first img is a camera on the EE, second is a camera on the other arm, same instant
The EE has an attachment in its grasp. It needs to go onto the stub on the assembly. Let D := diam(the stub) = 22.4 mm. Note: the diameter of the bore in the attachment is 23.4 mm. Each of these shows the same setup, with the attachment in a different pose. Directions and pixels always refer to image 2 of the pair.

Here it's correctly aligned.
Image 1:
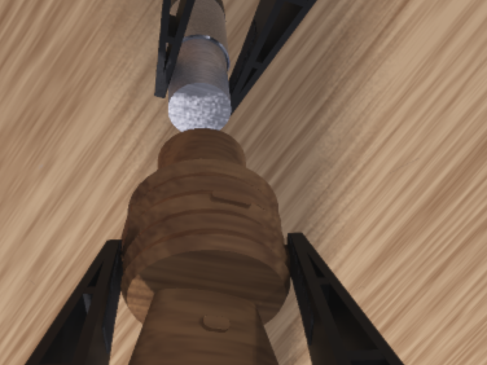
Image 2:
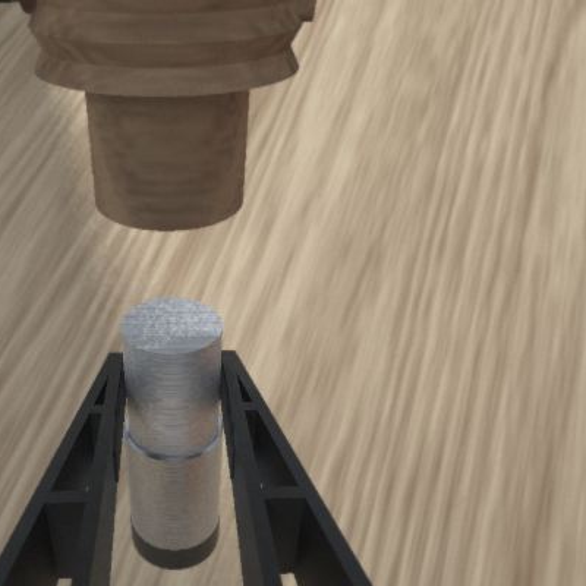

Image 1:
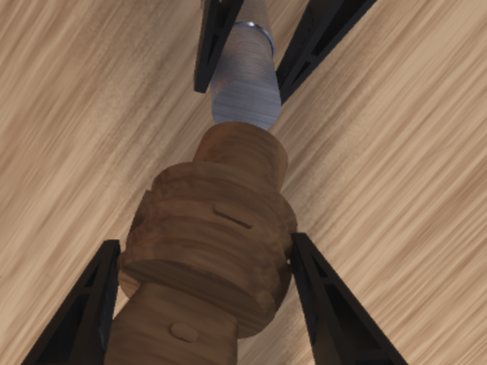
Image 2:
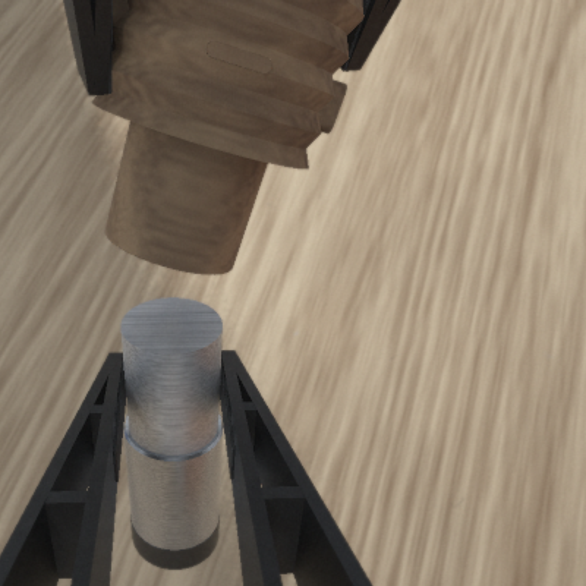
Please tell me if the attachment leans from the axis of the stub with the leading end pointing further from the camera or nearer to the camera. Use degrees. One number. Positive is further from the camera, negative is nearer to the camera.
-11
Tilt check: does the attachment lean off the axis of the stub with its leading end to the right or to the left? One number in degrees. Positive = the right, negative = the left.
-16
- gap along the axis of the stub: 15.3 mm

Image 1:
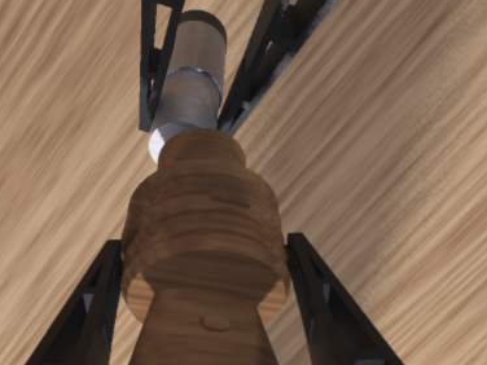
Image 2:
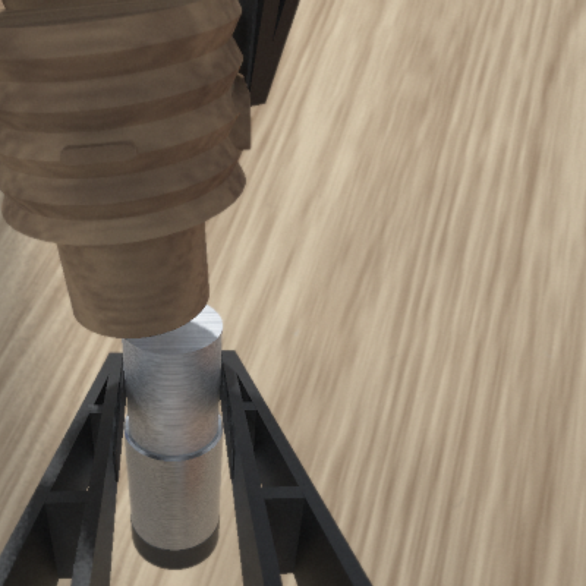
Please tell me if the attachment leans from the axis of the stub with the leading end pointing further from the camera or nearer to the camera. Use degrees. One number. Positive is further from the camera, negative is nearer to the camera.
+1
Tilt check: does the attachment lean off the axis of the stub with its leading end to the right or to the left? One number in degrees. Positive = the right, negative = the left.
+5
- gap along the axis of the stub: 9.3 mm

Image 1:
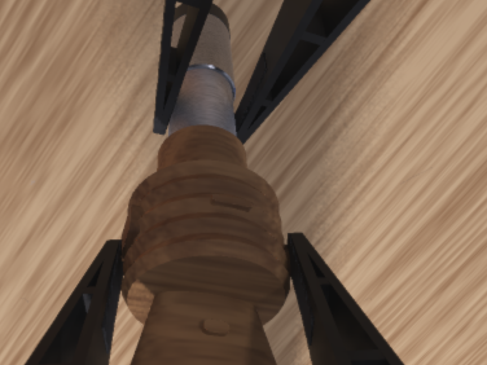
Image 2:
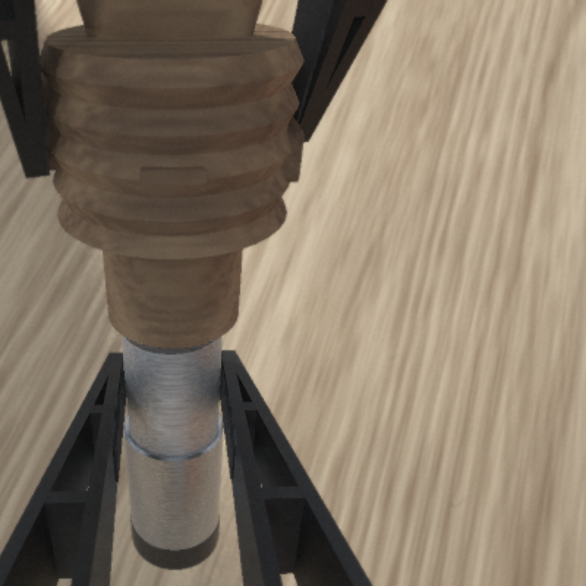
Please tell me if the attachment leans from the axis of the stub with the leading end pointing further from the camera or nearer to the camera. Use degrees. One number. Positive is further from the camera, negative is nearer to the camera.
0
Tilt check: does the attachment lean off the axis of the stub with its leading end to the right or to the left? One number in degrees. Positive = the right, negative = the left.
0
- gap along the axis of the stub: 3.3 mm

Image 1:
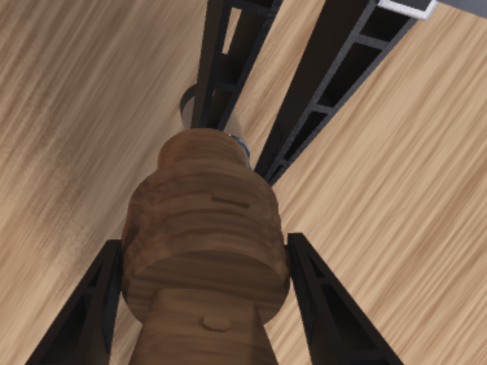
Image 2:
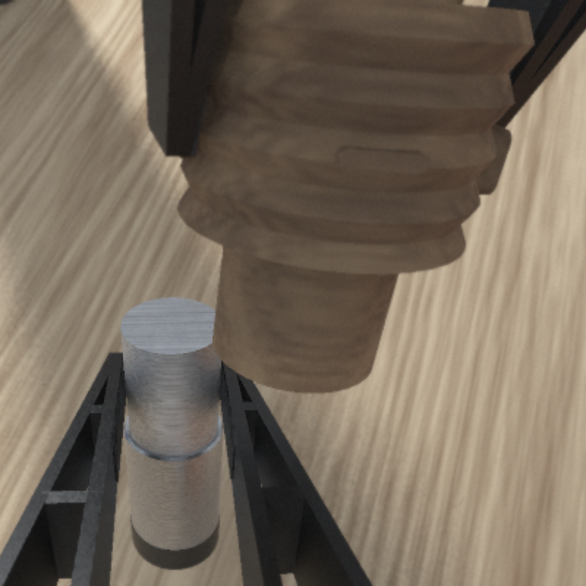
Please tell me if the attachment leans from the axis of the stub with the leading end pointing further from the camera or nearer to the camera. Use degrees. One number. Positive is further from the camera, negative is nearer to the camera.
-6
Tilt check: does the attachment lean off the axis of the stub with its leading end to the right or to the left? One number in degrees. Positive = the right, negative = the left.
-4
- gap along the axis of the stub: 10.4 mm
